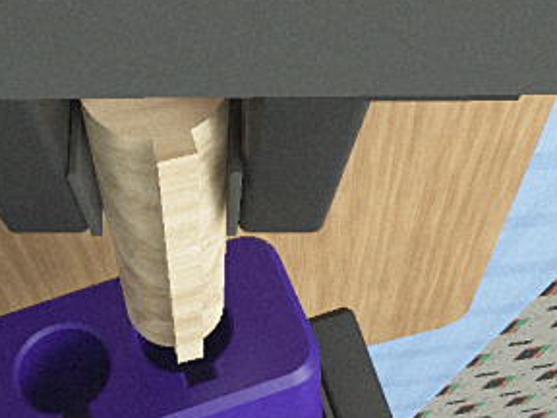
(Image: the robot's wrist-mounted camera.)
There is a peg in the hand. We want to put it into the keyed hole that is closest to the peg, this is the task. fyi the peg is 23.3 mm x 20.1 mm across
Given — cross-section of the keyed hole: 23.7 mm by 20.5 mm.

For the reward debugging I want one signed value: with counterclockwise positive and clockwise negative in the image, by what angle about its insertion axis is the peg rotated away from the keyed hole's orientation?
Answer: -3°
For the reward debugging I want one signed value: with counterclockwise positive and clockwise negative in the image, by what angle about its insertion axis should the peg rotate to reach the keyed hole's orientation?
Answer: 3°
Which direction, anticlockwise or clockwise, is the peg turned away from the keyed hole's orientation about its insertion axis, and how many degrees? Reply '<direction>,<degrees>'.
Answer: clockwise,3
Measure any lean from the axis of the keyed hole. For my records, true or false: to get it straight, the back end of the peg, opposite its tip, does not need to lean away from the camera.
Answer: False
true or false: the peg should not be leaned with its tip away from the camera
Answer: true
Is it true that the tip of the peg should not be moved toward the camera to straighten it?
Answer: No
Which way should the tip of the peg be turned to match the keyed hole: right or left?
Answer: Right
